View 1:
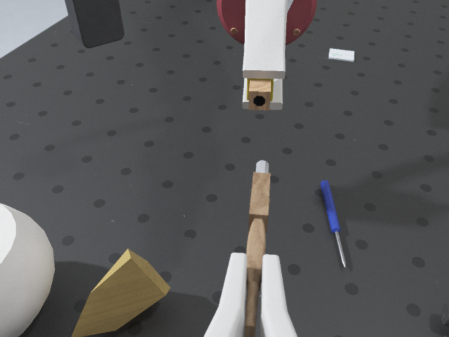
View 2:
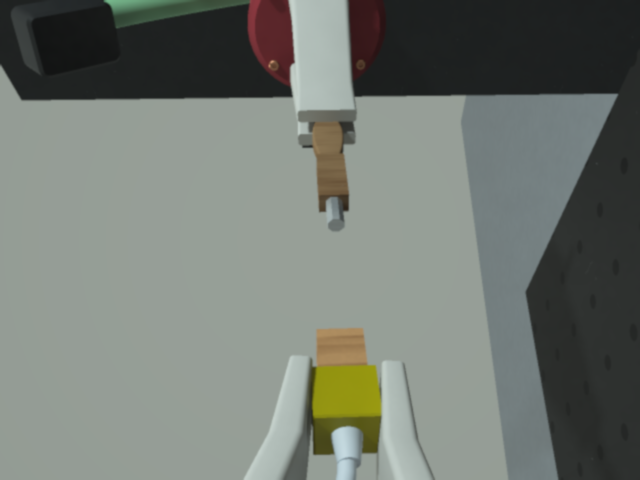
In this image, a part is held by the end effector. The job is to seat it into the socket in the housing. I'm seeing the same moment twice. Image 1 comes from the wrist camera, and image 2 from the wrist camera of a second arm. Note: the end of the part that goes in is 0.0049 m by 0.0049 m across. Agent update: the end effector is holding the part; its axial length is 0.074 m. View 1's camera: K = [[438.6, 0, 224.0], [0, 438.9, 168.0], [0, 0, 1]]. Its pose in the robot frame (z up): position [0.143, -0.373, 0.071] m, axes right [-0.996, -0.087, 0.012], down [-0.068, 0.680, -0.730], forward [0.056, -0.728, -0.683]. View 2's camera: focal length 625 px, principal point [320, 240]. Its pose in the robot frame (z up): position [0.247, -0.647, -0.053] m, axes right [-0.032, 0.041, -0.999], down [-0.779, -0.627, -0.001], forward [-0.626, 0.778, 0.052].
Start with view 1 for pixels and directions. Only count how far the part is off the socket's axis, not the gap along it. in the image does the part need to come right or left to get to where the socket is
left
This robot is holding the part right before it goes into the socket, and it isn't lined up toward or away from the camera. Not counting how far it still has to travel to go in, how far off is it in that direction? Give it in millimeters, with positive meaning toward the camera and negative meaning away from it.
-2.1 mm
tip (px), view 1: [262, 165]
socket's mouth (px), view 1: [259, 101]
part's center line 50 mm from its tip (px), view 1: [255, 262]
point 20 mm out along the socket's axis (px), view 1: [258, 123]
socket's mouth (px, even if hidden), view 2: [339, 344]
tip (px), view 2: [336, 225]
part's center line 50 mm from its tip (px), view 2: [327, 135]
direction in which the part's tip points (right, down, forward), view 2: [0.04, 0.65, -0.76]
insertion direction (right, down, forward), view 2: [0.04, 0.62, -0.78]
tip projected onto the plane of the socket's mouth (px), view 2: [348, 351]
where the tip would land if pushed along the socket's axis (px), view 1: [264, 105]
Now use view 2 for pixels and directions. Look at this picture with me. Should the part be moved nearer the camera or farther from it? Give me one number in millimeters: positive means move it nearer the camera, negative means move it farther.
+2.7 mm
